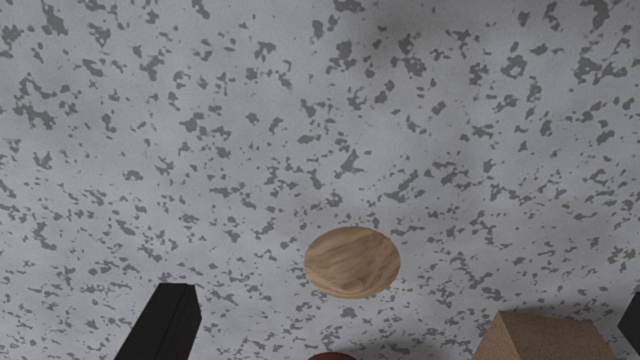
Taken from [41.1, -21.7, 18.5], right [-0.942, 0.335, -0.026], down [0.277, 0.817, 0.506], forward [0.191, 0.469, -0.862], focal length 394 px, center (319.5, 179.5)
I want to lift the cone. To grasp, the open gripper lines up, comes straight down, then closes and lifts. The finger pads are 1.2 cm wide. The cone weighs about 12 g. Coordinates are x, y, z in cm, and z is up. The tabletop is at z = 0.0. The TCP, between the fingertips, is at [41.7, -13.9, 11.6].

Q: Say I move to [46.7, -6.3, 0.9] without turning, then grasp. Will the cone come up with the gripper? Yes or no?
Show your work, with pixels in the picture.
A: Open fingertips: [239, 266] and [414, 268]
Their height above the table: 0.9 cm
Way in: clear.
The fingers overlap it by 0.9 cm from their tips.
They meet a corner or a slope.
That's too steep for friction to hold.
Answer: No

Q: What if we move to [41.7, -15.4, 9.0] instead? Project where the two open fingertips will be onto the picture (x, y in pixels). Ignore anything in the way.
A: [201, 196] and [566, 200]

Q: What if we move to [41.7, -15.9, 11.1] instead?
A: [166, 228] and [612, 234]

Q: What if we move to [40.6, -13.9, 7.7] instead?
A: [265, 201] and [587, 205]

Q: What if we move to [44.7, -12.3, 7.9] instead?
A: [178, 269] and [466, 274]
